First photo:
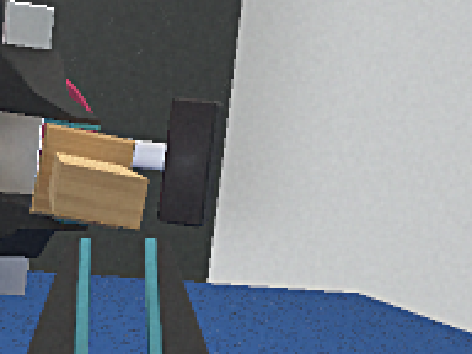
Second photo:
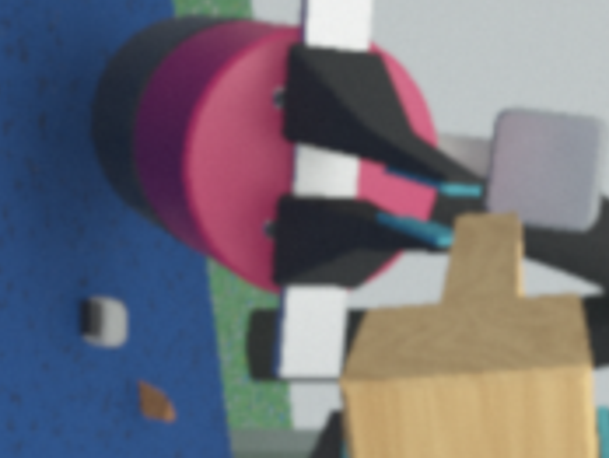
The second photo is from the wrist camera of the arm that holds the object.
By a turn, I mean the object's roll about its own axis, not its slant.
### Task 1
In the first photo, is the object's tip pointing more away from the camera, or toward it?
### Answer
Toward
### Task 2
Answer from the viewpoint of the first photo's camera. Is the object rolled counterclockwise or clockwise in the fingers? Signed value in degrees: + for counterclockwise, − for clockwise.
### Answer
-5
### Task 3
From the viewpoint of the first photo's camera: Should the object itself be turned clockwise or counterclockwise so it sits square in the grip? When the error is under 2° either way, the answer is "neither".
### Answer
Counterclockwise
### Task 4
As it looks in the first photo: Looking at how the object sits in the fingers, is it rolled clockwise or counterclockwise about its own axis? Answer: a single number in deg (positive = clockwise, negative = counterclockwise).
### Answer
5
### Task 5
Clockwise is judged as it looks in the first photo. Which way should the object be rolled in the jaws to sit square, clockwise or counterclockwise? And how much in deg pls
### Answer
5° counterclockwise
